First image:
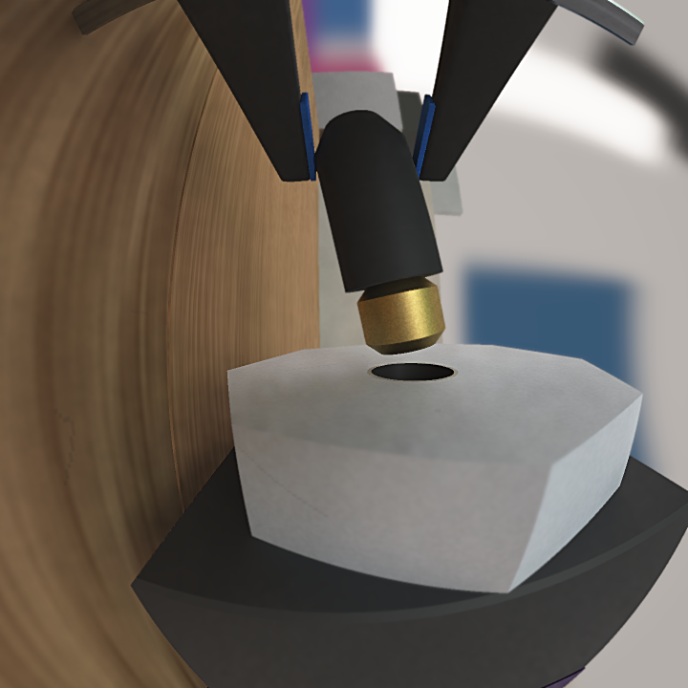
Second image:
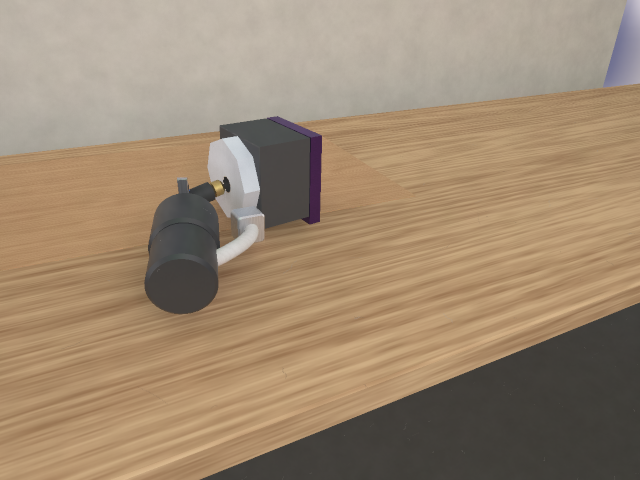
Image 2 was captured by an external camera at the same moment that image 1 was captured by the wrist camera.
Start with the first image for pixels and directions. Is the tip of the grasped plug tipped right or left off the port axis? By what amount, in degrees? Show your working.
Tip at [408, 347]
50 mm back along its center line: [355, 133]
If it were straight, that would be at [398, 129]
The difference has a component of 42.5 px left
At about 4.37 px/mm, that's 42.5 / 4.37 = 9.7 mm
Its tail end leans asin(9.7 / 50) = 11° that way, so its tip points right
Answer: 11 degrees right
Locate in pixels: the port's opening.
[412, 371]
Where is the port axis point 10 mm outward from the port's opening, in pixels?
[413, 323]
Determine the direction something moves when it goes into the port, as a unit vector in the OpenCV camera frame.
[0.02, 0.99, 0.12]
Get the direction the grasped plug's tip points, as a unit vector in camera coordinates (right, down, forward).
[0.22, 0.97, 0.11]
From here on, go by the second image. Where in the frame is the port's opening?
[226, 184]
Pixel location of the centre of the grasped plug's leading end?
[222, 186]
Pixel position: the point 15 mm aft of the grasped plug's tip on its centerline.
[210, 191]
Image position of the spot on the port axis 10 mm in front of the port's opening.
[218, 186]
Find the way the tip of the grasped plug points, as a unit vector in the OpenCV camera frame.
[0.81, -0.42, 0.41]
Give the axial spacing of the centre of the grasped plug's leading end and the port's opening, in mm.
5.0
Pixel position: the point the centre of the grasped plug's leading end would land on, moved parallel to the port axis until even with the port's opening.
[226, 185]
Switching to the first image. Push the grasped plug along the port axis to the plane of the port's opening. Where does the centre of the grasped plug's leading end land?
[407, 370]
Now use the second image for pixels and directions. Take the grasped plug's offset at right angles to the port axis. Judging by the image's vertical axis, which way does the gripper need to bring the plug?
Up
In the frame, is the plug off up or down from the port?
down
